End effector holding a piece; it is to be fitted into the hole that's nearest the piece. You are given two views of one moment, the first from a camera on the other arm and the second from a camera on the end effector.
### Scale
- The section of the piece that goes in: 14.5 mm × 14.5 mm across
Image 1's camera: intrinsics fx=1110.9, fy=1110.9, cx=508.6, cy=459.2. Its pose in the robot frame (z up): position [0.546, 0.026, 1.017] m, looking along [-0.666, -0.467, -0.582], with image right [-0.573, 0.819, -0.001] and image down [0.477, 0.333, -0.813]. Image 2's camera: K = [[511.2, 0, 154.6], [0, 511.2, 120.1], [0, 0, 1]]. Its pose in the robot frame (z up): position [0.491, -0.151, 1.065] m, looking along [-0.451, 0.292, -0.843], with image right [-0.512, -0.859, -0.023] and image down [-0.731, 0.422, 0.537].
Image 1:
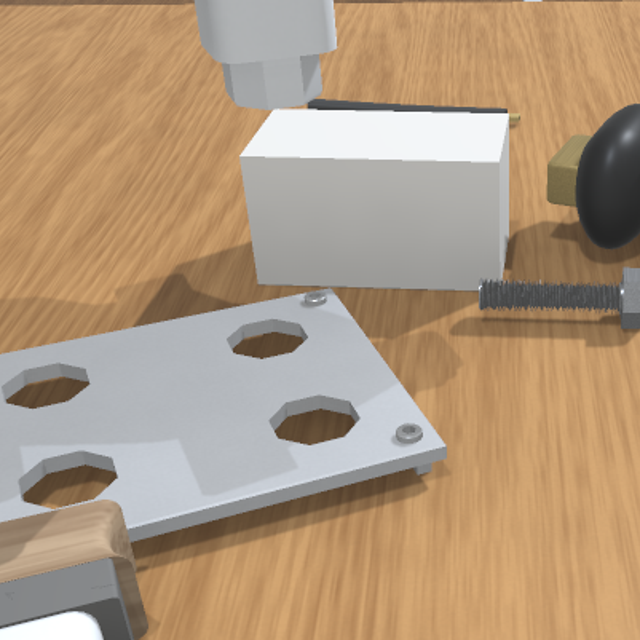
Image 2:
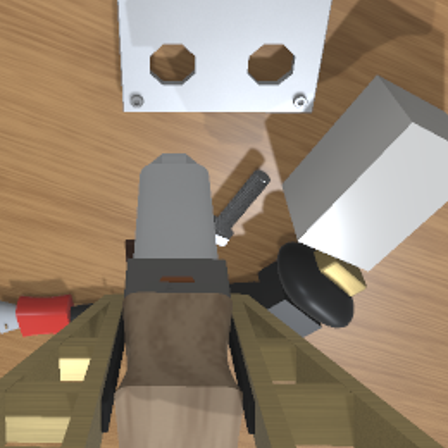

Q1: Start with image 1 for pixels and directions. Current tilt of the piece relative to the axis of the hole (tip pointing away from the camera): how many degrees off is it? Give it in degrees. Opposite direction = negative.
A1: 0
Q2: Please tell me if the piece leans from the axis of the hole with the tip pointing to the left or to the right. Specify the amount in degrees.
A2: 0°
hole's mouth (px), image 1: (314, 419)
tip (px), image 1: (274, 95)
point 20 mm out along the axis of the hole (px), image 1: (303, 329)
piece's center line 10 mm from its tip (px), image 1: (267, 32)
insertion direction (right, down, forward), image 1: [0.00, 0.81, 0.58]
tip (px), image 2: (173, 174)
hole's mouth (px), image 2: (172, 65)
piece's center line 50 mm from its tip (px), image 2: (176, 350)
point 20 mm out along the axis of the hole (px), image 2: (172, 92)
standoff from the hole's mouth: 63.6 mm
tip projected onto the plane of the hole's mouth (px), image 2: (172, 65)
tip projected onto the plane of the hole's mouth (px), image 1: (314, 419)
